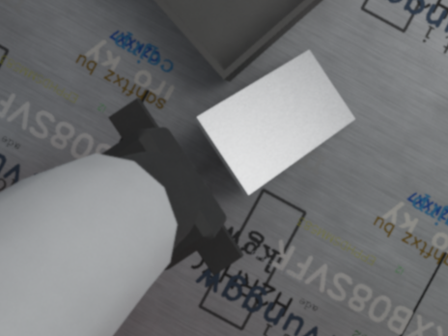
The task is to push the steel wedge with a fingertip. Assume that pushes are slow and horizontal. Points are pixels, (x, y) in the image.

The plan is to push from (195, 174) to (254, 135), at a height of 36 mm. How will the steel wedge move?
It slides along with almost no turn.
